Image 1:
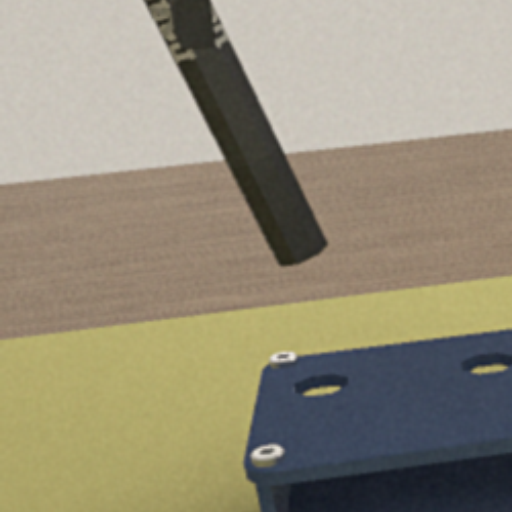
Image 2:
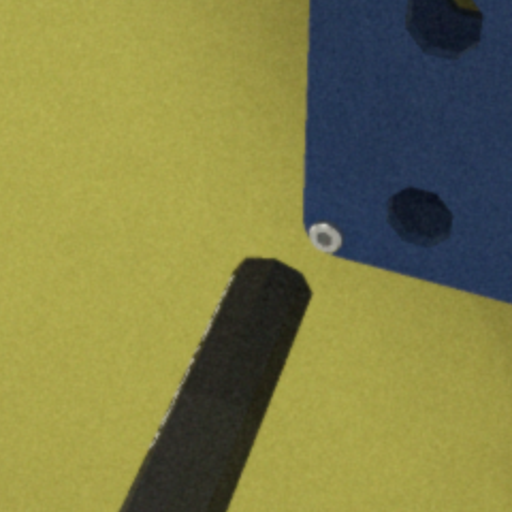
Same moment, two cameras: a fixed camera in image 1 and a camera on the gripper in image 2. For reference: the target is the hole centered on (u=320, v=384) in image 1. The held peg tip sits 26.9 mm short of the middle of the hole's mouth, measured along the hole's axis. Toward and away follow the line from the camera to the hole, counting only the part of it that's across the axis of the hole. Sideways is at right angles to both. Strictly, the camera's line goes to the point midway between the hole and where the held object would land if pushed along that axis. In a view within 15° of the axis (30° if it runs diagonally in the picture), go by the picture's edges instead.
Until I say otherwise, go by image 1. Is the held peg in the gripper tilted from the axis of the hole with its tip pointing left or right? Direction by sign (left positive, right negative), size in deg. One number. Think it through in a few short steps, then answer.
Tip at [302, 254]
30 mm back along its center line: [244, 136]
If it were straight, that would be at [279, 125]
The difference has a component of 36.2 px left
At about 4.56 px/mm, that's 36.2 / 4.56 = 7.9 mm
Its rear end leans asin(7.9 / 30) = 15° that way, so its tip points right
Answer: -15

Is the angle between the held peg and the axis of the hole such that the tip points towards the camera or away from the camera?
Away

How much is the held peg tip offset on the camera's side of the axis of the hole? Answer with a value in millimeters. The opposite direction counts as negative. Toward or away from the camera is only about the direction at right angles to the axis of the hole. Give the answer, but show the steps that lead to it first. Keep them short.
Image 1: tip at [302, 254], hole at [320, 384]
Image 2: tip at [274, 280], hole at [419, 217]
Let g be the gap along the axis, d the offset away from image 1's camera, and s the offset to the right in image 1
s ≈ 1.4 mm
In image 1 it looks 30.9 mm out along the axis: 0.94 g + 0.34 d = 30.9
In image 2 it looks -15.7 mm across the axis (right is positive): -0.92 d - 0.39 s = -15.7
Solving: g = 26.9 mm, d = 16.5 mm
Answer: -16.5
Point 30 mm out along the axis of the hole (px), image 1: [297, 260]
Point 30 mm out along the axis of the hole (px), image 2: [363, 318]
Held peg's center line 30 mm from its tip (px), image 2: [202, 445]
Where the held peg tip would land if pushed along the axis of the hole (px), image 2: [335, 196]
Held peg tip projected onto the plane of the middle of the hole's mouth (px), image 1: [322, 360]

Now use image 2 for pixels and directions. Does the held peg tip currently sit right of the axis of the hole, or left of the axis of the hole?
Left

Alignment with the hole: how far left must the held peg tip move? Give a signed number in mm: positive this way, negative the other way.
-15.3
